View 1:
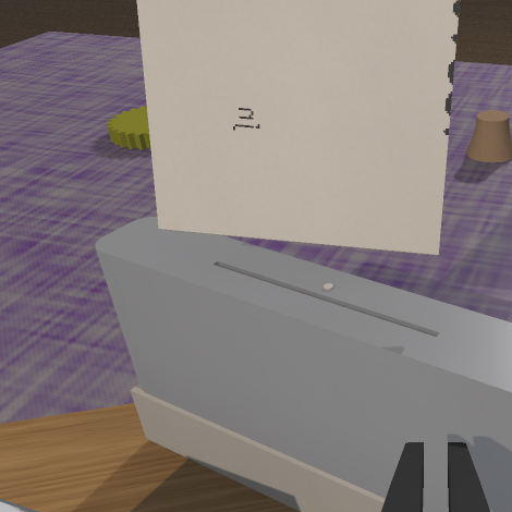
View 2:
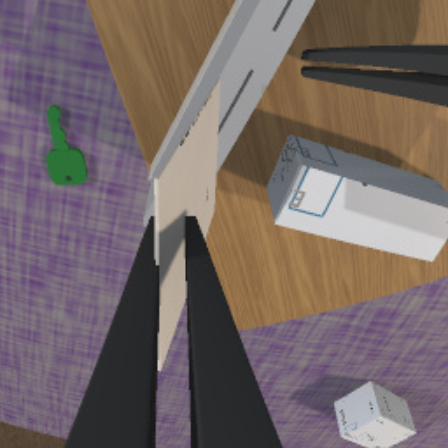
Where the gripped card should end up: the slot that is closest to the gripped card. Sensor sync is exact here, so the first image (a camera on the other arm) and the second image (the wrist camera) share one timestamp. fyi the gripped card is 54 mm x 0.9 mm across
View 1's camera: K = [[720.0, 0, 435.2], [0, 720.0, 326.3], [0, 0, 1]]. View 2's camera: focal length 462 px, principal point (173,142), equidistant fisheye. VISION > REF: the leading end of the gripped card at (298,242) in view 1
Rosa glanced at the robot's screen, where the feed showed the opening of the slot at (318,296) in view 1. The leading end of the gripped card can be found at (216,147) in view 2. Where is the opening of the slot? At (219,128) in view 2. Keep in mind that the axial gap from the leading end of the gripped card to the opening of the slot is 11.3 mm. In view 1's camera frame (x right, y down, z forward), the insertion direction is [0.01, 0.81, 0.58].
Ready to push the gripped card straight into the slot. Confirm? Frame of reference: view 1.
No. Tilt the gripped card's tail end 6.7° left and 8.5° to the near side, pivoting on its tip. Roll it 25.4° clockwise, as seen from its tail end. Shift the gripped card 2.4 mm right and 2.2 mm to the near side. Then guide it straight in.
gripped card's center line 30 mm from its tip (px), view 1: (297,78)
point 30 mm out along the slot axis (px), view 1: (300,152)
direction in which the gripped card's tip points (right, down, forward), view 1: [-0.08, 0.90, 0.44]
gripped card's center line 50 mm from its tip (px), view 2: (190,211)
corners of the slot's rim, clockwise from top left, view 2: (249,71), (253,72), (192,181), (188,179)
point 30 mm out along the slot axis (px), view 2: (222,164)
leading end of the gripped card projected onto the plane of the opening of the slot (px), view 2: (215,135)
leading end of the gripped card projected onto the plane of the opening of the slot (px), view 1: (305,291)
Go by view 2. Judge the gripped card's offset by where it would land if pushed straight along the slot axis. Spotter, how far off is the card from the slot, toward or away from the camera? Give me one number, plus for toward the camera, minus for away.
-2.8 mm
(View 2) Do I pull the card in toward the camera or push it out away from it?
Pull it in toward the camera, 2.8 mm.
